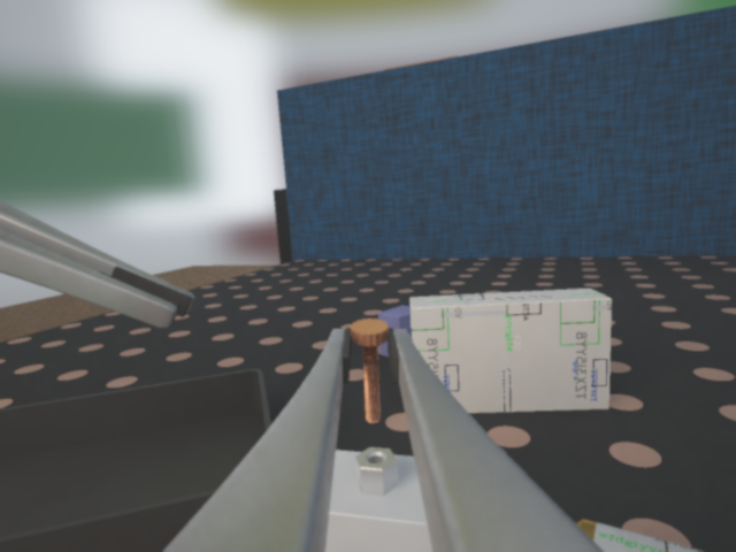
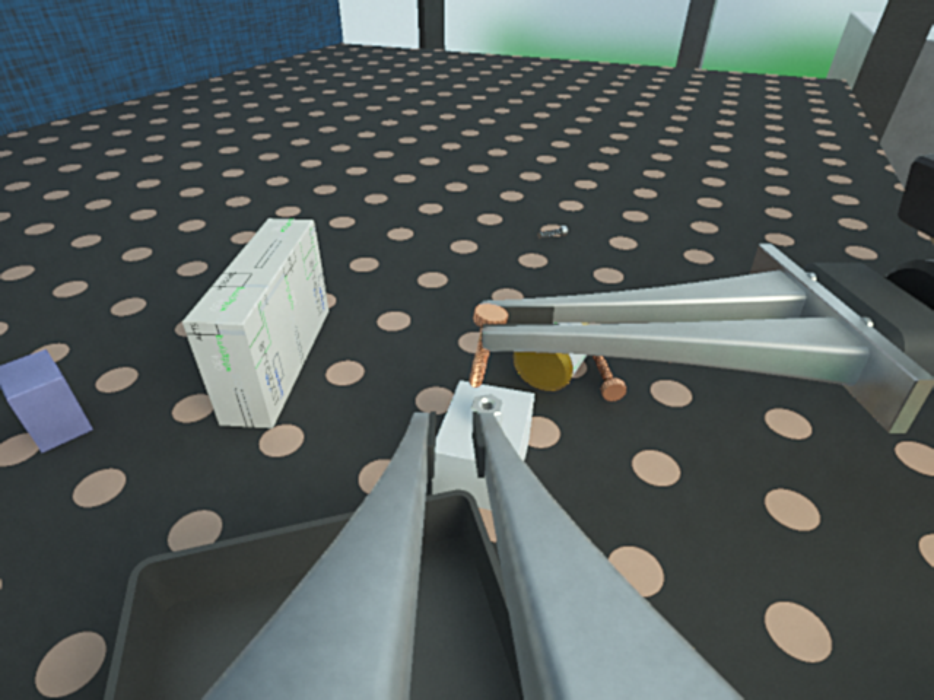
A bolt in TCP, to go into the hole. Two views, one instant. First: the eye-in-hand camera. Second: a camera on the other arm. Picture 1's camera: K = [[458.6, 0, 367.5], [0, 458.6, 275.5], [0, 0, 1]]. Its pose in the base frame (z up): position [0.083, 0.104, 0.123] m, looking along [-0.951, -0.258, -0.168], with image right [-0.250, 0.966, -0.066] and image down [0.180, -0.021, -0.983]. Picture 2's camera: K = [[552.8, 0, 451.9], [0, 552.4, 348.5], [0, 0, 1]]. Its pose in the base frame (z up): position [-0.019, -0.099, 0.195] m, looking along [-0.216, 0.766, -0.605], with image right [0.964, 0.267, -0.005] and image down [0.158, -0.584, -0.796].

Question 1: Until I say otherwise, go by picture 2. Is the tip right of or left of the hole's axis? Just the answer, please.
Left
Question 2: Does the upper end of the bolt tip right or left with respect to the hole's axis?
Right
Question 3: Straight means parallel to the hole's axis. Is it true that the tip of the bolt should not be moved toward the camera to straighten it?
Yes
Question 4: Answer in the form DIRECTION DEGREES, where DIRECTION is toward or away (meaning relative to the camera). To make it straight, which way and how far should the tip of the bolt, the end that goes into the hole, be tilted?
away 2
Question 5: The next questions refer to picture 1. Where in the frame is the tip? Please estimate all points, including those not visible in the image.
(373, 418)
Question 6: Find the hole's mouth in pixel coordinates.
(375, 457)
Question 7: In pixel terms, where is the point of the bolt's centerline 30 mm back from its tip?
(370, 338)
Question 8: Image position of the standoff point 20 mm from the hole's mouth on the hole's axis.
(371, 400)
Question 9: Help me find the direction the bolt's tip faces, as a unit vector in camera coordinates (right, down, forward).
[0.04, 0.95, 0.32]
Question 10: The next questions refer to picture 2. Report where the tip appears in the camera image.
(475, 384)
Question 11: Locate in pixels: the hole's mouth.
(487, 404)
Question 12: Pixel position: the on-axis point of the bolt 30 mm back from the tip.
(489, 322)
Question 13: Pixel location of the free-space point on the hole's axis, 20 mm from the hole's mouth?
(489, 366)
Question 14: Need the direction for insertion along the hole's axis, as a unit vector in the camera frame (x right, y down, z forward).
[0.00, 0.80, 0.61]
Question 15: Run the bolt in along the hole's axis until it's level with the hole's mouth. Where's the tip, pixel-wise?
(474, 404)
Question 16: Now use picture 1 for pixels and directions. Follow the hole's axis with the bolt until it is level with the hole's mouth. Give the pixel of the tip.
(375, 448)
